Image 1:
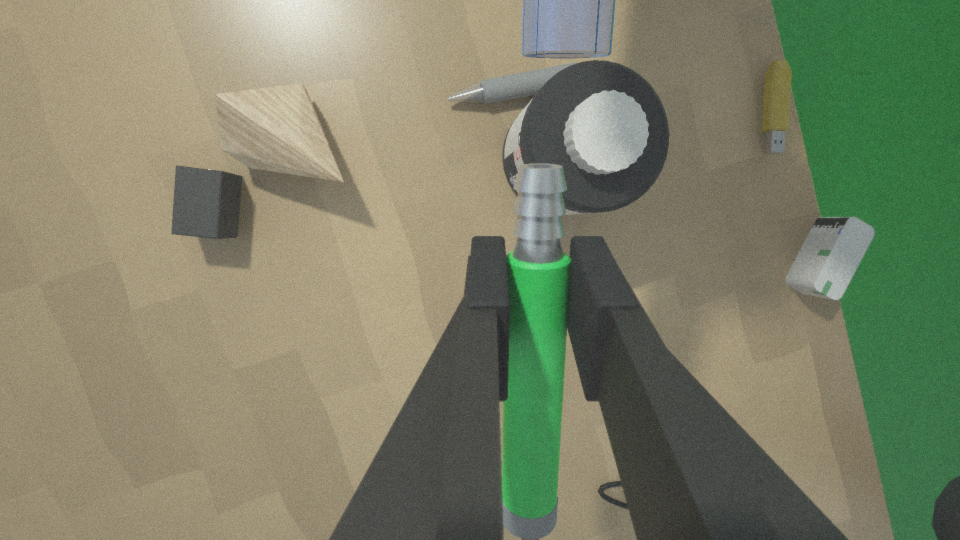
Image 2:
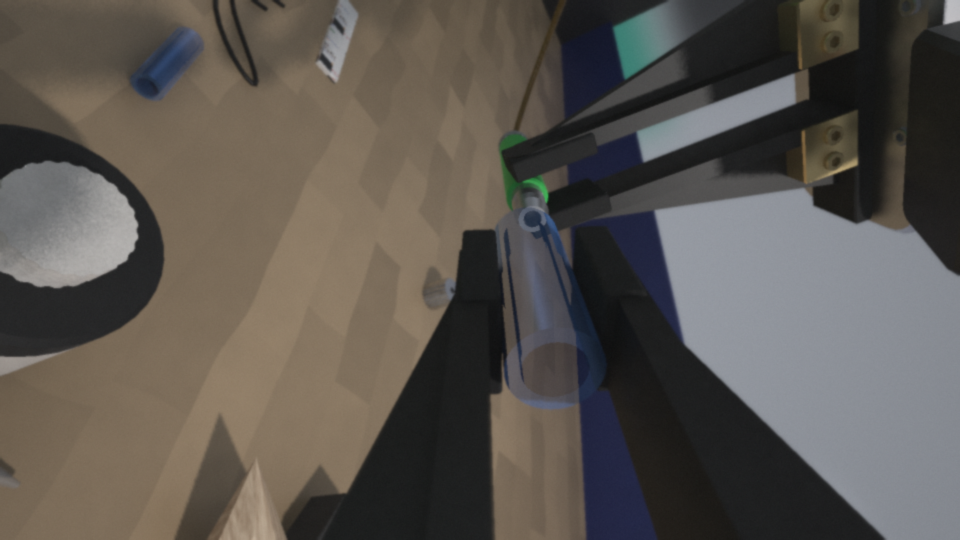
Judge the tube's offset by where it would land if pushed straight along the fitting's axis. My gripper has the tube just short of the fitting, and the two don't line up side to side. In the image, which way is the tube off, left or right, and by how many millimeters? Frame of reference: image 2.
Left, 2.7 mm
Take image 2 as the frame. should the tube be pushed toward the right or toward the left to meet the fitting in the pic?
toward the right
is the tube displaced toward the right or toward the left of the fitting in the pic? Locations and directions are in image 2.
toward the left
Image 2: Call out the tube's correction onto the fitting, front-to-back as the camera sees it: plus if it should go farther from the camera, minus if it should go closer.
+3.5 mm
